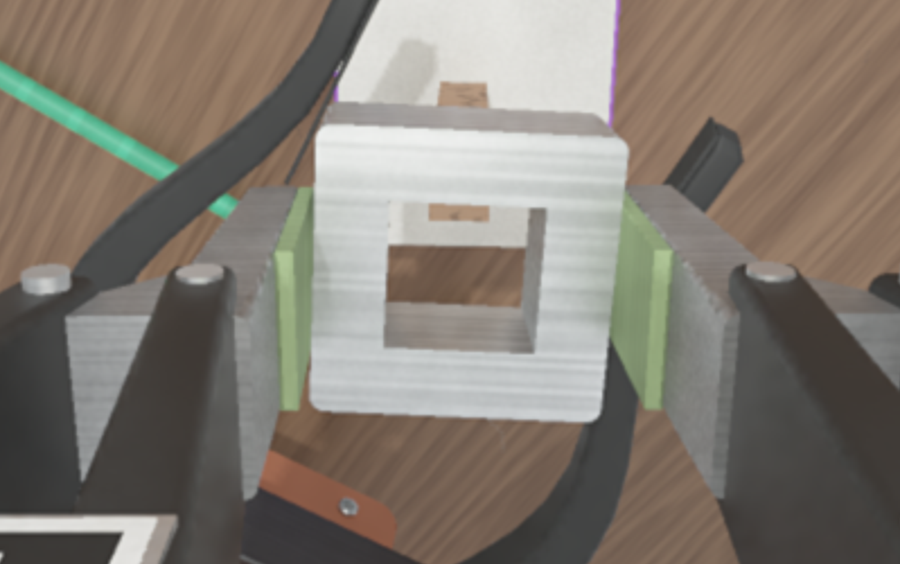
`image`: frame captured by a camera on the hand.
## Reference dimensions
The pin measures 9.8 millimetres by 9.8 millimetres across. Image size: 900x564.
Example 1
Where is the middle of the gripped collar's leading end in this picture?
(457, 239)
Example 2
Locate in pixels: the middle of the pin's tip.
(459, 192)
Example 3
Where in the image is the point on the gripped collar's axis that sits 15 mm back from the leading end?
(462, 272)
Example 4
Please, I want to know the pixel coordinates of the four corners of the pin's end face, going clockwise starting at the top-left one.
(428, 163), (490, 163), (489, 221), (428, 220)
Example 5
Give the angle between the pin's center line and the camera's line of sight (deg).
18.8 degrees
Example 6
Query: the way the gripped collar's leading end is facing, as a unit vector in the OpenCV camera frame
[0.00, -0.28, 0.96]
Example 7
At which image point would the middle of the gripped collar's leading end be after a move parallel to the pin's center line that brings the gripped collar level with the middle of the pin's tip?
(458, 206)
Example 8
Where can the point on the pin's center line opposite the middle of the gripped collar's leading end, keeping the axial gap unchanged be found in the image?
(457, 225)
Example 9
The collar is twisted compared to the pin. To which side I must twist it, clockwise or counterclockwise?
Counterclockwise
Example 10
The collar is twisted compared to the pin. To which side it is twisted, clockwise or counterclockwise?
Clockwise
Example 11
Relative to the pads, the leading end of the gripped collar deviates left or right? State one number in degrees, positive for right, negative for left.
0.0
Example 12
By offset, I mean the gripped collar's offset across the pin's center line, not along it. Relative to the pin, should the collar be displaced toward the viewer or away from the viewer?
Toward the viewer
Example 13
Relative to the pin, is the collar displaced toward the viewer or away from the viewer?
Away from the viewer
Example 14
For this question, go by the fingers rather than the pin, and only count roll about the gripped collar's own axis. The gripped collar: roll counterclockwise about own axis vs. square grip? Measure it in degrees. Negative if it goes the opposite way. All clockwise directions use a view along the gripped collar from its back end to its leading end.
-2.9
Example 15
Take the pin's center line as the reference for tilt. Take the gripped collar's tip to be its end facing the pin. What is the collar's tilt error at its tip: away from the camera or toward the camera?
The tip is off by 4.5° away from the camera.
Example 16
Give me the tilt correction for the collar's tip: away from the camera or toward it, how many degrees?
Toward the camera, 4.5°
